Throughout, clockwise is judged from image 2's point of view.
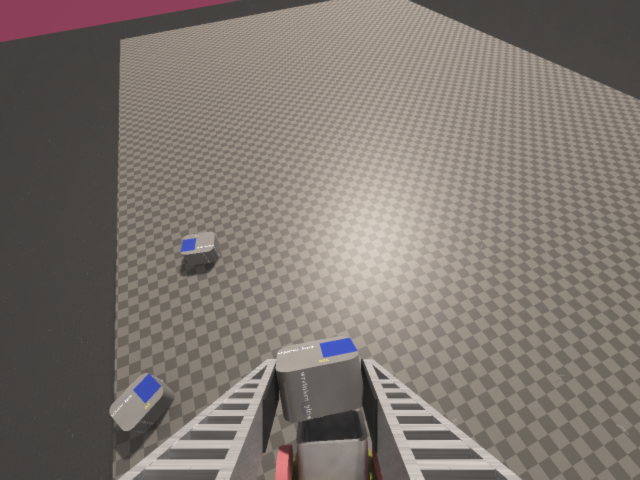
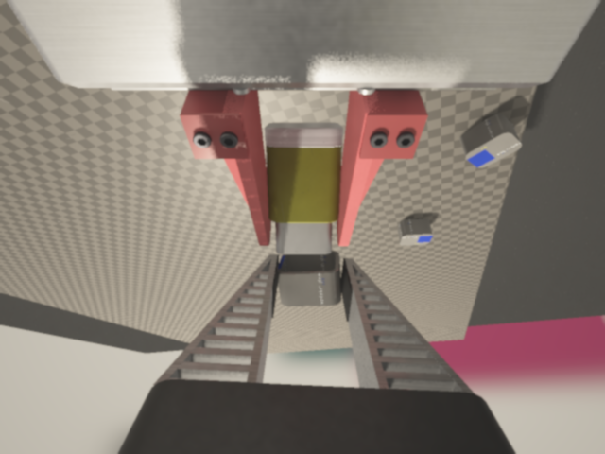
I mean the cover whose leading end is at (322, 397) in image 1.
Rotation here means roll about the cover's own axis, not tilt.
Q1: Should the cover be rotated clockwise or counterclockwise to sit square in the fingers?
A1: counterclockwise
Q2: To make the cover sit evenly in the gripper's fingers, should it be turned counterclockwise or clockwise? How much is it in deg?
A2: 5.8° counterclockwise
